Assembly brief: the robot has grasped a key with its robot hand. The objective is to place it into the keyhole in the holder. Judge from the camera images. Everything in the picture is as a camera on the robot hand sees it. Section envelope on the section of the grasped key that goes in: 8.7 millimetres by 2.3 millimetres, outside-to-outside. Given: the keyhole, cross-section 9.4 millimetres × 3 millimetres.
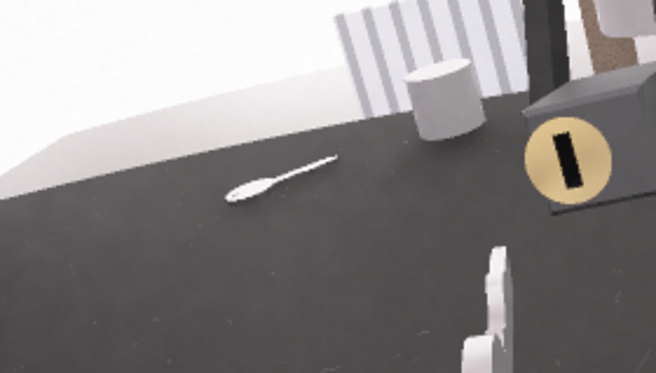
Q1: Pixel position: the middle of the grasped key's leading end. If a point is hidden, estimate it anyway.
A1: (500, 254)

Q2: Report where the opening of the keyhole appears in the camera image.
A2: (568, 160)

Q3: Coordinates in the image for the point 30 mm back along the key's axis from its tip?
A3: (499, 364)

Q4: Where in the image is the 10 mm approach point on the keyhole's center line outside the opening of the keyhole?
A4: (553, 175)

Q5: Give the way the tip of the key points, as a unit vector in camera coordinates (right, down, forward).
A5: [-0.02, -0.55, 0.84]

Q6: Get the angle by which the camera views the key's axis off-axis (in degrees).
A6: 28°

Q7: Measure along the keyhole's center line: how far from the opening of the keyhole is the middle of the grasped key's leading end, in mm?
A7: 14.9 mm

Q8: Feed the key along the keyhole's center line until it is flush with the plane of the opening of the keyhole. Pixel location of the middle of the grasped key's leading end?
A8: (526, 227)

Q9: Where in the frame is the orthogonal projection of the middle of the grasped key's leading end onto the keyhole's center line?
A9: (545, 182)

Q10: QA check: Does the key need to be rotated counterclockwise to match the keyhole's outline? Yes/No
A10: Yes

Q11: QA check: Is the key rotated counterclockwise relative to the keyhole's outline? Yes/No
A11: No

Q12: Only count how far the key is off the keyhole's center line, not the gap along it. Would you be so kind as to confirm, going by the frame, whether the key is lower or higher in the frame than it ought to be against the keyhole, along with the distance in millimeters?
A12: Lower, 12.0 mm

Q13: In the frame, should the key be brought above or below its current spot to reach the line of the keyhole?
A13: Above

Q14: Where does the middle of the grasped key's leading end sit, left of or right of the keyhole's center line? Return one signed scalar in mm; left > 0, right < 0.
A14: 7.2

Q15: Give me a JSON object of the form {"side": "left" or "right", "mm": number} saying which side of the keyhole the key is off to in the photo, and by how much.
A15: {"side": "left", "mm": 7.2}

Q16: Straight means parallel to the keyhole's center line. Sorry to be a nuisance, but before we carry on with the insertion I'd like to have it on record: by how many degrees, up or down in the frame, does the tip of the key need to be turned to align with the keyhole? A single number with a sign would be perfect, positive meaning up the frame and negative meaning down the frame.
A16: -10°

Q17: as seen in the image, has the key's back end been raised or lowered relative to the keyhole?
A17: it's been lowered.
